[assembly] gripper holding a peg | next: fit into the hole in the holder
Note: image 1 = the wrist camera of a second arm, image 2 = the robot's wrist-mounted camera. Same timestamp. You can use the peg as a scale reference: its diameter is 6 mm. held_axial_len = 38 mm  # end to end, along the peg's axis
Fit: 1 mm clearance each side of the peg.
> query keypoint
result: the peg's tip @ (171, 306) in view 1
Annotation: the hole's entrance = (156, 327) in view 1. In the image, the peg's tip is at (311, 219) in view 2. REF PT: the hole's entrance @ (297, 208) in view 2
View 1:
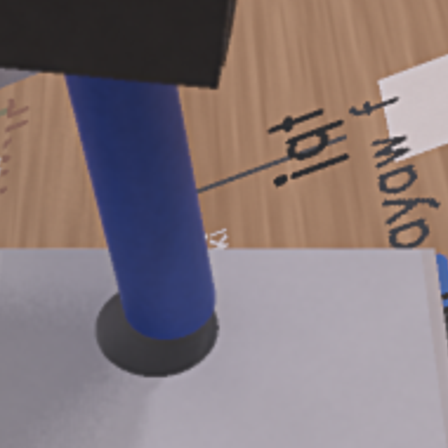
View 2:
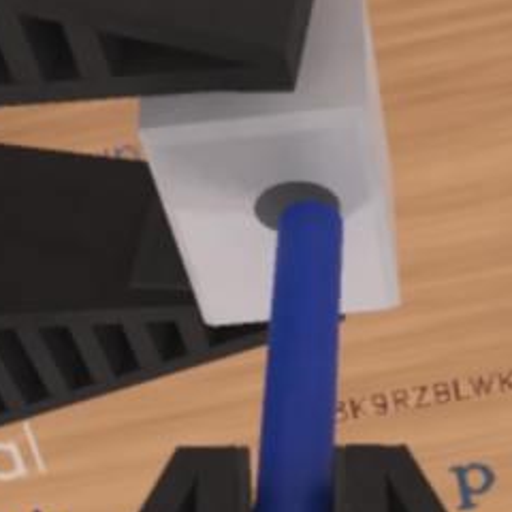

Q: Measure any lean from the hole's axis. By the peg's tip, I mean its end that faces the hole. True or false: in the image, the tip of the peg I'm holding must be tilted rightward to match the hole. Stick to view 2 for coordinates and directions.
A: False
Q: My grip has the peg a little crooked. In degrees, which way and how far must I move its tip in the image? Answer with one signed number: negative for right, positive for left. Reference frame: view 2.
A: 4°
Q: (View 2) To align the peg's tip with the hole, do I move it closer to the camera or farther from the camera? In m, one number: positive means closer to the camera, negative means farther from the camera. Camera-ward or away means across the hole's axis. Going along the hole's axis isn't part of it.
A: 0.0007
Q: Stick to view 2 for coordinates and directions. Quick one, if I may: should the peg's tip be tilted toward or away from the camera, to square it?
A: Toward
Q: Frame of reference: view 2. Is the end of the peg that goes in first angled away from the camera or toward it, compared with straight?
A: away
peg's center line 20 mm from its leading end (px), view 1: (123, 89)
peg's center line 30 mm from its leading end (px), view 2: (293, 497)
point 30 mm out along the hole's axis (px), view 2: (302, 506)
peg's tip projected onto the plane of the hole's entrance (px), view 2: (310, 213)
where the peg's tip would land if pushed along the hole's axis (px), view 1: (171, 313)
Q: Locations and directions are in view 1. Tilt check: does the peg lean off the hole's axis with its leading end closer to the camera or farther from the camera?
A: farther
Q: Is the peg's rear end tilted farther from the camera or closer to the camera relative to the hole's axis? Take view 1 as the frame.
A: closer
